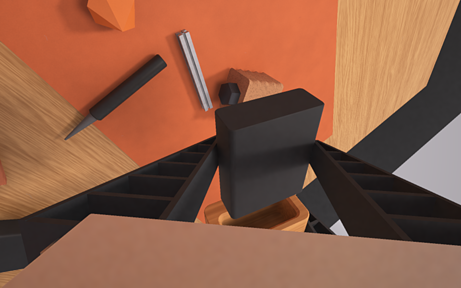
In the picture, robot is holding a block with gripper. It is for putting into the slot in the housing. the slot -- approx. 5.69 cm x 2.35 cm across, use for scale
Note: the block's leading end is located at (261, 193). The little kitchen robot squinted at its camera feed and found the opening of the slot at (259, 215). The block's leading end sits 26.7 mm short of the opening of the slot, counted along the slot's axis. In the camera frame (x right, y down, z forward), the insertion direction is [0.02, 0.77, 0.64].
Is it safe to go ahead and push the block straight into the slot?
Yes. It's lined up and straight, so guide it straight in.
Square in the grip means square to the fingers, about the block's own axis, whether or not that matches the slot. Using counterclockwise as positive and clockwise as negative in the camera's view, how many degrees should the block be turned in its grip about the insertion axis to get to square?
-31°
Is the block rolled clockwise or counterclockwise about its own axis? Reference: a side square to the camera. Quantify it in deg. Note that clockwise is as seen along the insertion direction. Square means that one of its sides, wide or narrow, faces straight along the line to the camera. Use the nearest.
Counterclockwise, 35°
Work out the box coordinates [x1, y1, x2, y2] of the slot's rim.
[219, 191, 299, 243]
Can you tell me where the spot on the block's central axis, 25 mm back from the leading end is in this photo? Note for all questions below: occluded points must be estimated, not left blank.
(264, 168)
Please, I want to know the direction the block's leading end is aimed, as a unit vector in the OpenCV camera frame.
[0.02, 0.77, 0.64]
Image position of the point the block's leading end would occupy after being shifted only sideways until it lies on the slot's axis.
(261, 193)
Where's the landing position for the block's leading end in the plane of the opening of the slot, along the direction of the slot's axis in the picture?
(259, 215)
